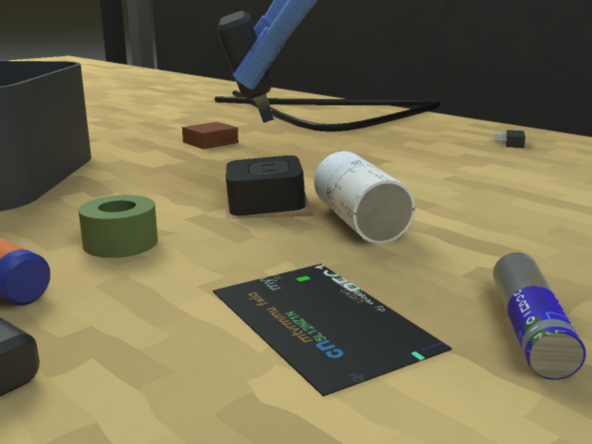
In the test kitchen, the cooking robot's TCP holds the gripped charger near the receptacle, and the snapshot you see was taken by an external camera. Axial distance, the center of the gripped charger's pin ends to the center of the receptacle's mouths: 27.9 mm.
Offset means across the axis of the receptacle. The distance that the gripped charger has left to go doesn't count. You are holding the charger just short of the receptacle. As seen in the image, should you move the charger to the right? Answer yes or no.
No
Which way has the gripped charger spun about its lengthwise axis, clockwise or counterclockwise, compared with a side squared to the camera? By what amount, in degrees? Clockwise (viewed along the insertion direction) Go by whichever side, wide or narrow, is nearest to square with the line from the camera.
Clockwise, 3 degrees
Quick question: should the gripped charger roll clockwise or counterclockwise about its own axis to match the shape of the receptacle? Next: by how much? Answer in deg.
Counterclockwise, 1 degree
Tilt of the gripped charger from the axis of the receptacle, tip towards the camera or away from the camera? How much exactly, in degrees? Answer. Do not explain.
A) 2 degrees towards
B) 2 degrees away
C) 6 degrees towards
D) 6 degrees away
D
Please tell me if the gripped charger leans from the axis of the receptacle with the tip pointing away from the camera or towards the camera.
Away
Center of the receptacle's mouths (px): (268,167)
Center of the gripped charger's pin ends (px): (268,118)
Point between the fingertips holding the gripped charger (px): (242,74)
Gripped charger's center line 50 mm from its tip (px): (237,32)
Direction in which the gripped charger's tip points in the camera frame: [0.31, 0.84, 0.44]
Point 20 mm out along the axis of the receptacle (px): (265,133)
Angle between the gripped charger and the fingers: 54 degrees
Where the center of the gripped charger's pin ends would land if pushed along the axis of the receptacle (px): (272,165)
